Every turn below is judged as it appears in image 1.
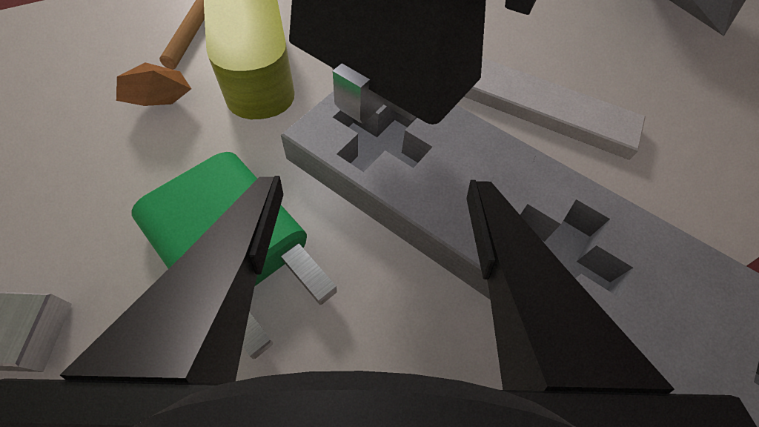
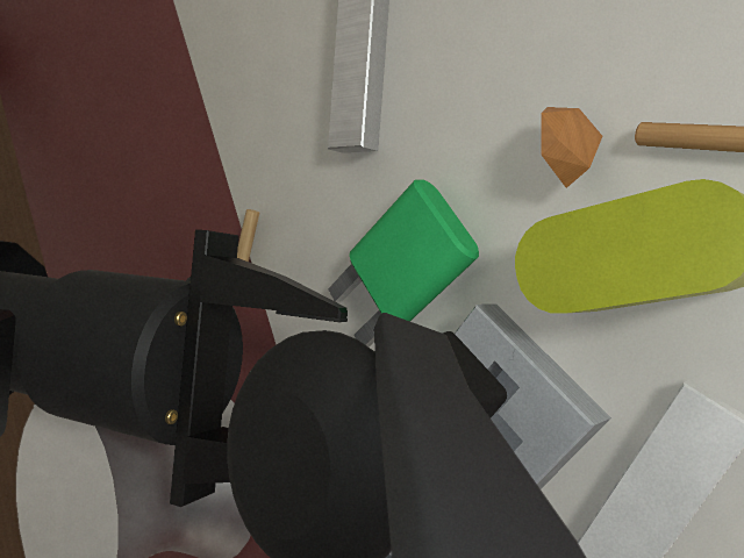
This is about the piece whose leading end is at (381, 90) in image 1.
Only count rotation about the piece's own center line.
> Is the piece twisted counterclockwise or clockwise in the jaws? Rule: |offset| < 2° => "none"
Clockwise
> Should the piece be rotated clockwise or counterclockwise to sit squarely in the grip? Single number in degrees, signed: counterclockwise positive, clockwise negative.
+13
